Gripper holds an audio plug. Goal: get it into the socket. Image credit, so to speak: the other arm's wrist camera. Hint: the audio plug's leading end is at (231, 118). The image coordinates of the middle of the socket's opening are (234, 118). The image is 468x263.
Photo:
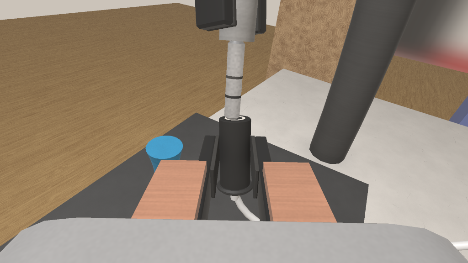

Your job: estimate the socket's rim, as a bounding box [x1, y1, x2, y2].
[227, 116, 242, 119]
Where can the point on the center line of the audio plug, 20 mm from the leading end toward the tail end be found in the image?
(234, 68)
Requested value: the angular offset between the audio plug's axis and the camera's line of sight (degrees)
71.4
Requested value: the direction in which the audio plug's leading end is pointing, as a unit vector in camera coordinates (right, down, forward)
[-0.06, 0.93, 0.37]
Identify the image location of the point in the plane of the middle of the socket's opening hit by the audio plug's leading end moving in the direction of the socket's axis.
(231, 120)
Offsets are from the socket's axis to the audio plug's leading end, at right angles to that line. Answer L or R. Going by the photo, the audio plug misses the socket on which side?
L
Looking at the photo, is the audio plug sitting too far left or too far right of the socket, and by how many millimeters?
Too far left, 1.4 mm
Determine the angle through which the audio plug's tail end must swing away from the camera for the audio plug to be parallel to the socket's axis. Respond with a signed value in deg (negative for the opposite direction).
6.5
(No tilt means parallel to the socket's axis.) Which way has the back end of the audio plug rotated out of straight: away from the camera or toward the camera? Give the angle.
Toward the camera, 6.5°
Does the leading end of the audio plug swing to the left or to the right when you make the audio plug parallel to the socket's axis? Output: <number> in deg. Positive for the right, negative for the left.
3.8
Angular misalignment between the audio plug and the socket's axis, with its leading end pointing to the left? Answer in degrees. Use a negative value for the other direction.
3.8
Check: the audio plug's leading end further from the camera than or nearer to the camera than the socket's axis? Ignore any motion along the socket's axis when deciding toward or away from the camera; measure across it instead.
nearer
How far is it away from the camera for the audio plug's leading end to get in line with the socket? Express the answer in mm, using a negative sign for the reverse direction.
4.5
